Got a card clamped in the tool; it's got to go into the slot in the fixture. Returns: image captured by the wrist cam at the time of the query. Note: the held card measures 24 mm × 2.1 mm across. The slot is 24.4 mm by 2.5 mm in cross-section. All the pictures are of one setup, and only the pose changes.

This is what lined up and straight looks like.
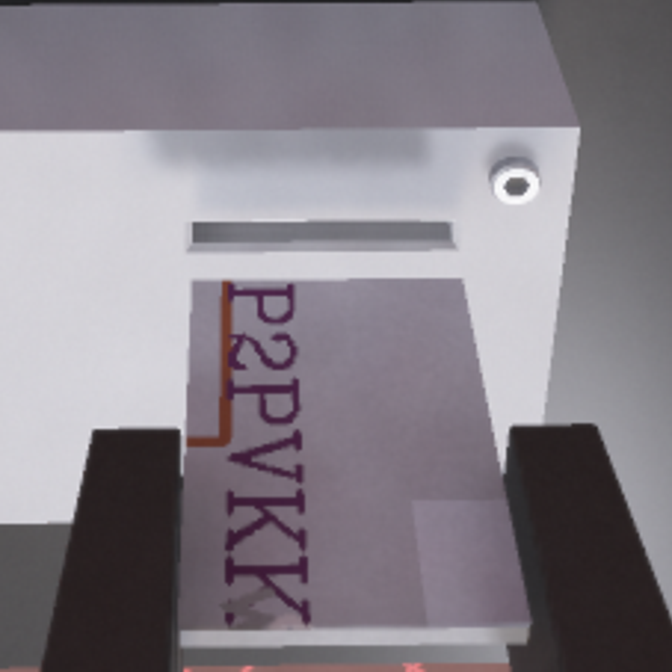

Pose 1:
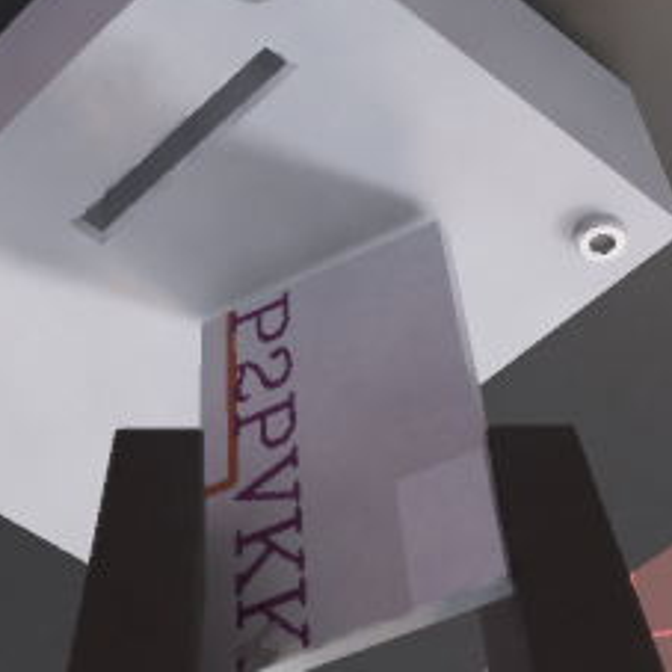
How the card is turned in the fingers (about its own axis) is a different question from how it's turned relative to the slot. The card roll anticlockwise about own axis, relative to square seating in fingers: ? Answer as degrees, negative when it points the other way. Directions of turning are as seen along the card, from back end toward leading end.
31
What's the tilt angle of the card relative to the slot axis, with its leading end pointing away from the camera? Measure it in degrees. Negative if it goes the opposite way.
-3
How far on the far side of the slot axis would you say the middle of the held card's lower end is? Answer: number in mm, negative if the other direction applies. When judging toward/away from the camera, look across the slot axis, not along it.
13.7
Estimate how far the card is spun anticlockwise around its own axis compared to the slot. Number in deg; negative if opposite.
-17
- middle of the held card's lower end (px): (322, 278)
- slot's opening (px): (180, 147)
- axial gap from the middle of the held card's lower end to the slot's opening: 1.1 mm

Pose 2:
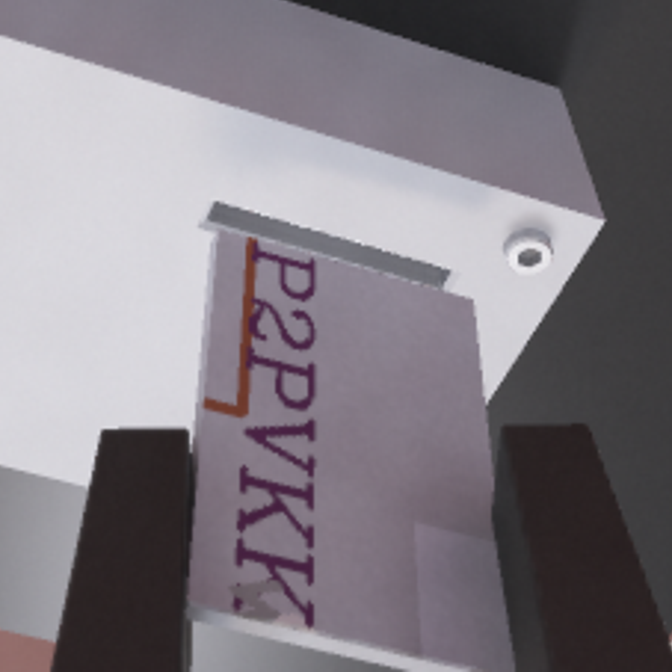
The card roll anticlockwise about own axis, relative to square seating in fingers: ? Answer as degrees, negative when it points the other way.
-20
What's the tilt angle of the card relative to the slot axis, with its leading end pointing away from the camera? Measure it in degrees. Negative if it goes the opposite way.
-6
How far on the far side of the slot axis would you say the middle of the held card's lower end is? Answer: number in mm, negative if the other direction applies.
-5.0
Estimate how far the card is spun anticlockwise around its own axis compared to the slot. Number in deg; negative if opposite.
2
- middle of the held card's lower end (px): (343, 269)
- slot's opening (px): (330, 250)
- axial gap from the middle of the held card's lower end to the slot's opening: 7.7 mm
